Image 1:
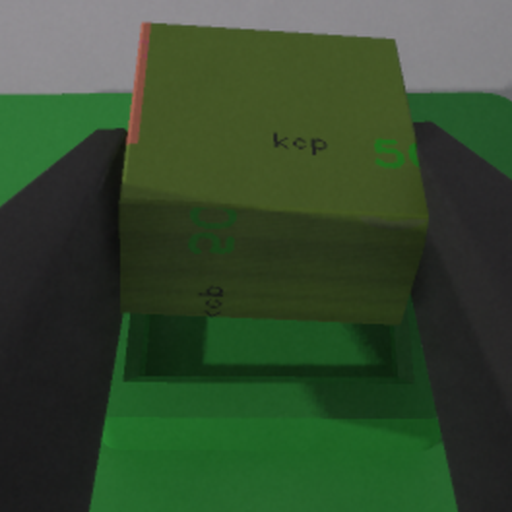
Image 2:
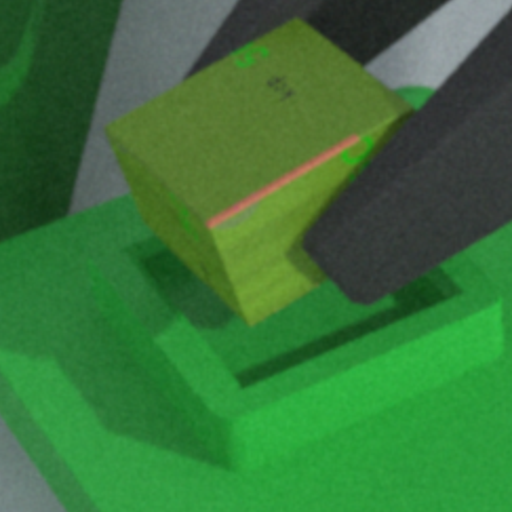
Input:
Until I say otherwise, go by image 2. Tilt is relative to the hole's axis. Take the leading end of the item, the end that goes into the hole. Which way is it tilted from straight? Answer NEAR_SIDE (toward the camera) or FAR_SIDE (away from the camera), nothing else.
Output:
NEAR_SIDE
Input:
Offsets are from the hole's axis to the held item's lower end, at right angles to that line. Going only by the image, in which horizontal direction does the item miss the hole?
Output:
Rightward
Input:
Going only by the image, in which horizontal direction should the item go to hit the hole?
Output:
Leftward
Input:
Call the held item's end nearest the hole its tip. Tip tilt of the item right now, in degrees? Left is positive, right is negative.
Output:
-11°
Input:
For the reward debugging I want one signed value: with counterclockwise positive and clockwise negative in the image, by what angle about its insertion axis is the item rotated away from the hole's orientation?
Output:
2°
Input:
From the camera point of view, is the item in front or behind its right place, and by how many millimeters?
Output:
In front, 0.9 mm
